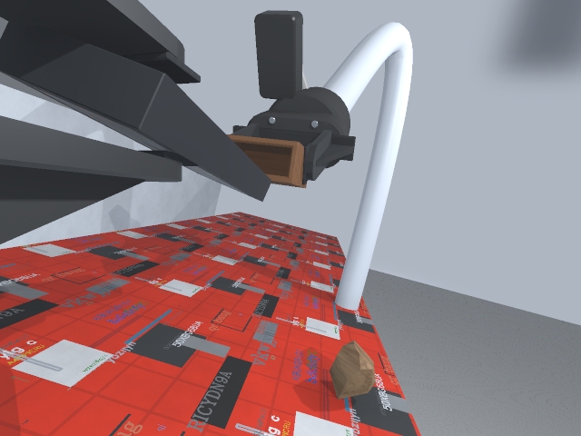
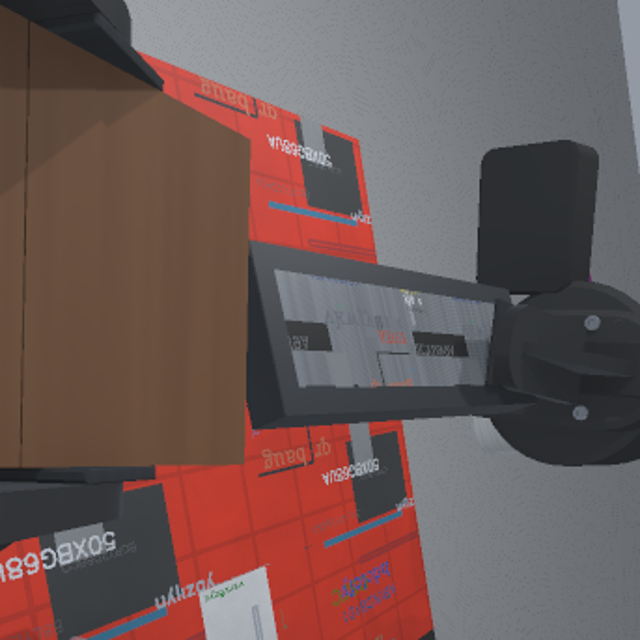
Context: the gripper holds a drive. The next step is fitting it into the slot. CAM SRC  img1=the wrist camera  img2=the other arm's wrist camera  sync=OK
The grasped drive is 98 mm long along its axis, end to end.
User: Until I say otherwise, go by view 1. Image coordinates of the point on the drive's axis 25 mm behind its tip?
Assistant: (216, 164)

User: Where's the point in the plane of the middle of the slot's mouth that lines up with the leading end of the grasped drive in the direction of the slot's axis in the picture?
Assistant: (252, 181)

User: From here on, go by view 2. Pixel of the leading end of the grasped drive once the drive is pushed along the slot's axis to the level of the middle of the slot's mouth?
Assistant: (147, 315)

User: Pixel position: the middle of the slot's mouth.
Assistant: (198, 311)

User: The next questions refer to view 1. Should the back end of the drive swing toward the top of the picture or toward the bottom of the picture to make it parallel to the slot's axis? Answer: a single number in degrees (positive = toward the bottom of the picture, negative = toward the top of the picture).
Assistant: 8.0

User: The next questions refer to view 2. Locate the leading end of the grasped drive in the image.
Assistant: (250, 336)

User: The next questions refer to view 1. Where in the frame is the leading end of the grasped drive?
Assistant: (234, 177)

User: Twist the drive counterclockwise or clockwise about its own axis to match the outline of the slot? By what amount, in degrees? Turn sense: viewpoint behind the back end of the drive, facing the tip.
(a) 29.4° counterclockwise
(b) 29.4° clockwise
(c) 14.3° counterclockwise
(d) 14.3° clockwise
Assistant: c

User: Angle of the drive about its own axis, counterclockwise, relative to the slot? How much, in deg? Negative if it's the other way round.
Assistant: -14.3

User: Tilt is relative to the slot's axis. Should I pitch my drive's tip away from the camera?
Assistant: No.

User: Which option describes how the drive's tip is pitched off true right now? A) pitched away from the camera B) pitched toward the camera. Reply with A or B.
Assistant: A

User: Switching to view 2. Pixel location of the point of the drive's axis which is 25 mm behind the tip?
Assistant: (339, 341)

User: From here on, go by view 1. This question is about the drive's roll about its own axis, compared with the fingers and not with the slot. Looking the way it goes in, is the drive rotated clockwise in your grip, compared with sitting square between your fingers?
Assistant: Yes

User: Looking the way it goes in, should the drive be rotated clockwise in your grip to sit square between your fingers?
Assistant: No

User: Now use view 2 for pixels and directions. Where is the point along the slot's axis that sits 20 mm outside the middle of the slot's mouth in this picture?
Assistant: (284, 330)

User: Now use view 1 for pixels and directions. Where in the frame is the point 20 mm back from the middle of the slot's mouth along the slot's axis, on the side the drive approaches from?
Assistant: (240, 151)

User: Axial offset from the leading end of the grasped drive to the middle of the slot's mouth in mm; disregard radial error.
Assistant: 24 mm

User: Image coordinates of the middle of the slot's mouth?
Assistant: (254, 158)

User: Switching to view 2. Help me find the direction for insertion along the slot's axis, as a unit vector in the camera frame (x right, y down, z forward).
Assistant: [-0.60, -0.01, -0.80]

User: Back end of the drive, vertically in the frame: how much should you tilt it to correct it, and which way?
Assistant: 6.6°, down

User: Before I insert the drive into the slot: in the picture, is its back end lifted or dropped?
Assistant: Lifted

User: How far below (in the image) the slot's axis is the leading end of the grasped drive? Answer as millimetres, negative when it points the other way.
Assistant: 2

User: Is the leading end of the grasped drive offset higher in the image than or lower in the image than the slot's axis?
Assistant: Lower
